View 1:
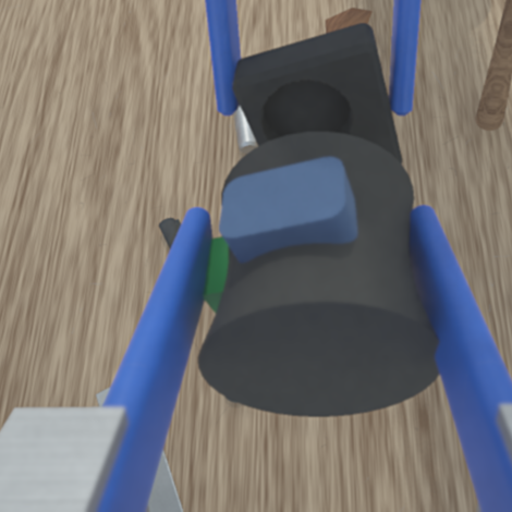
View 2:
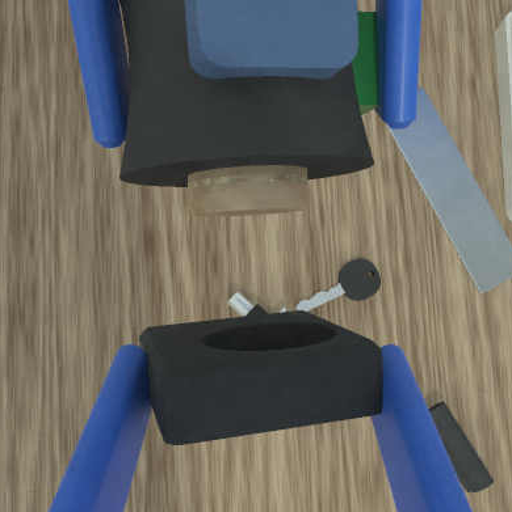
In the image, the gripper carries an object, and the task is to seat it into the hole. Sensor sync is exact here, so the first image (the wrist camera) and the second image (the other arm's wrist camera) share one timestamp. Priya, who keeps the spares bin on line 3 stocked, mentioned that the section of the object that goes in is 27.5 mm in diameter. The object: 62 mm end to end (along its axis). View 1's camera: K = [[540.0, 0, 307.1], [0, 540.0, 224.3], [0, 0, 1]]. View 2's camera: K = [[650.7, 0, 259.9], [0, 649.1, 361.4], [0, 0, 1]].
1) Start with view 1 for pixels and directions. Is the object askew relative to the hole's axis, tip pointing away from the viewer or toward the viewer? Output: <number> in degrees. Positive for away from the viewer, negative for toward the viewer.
-4
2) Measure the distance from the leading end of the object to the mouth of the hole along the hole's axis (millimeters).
28.4 mm
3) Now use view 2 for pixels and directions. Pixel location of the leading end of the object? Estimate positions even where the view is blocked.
(249, 212)
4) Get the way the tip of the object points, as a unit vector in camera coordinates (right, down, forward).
[0.06, 0.98, 0.17]
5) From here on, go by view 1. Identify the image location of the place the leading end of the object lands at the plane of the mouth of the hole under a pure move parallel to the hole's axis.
(315, 133)
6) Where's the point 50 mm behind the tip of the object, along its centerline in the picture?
(320, 326)
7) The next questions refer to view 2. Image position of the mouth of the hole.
(269, 335)
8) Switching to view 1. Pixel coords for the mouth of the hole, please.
(306, 121)
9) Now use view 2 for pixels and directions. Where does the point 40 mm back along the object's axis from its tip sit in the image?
(238, 29)
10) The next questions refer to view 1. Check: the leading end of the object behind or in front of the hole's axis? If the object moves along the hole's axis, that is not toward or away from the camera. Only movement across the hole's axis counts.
Behind
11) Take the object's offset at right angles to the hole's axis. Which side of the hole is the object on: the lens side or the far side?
the far side
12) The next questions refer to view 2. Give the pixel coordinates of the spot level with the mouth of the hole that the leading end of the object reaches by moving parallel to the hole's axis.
(257, 331)
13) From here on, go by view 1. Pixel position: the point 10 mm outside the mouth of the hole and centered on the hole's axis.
(307, 139)
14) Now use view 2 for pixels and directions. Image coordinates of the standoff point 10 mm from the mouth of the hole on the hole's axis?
(266, 293)
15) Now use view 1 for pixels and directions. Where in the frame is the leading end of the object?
(317, 186)
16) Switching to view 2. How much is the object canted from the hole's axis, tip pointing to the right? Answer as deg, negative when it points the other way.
0
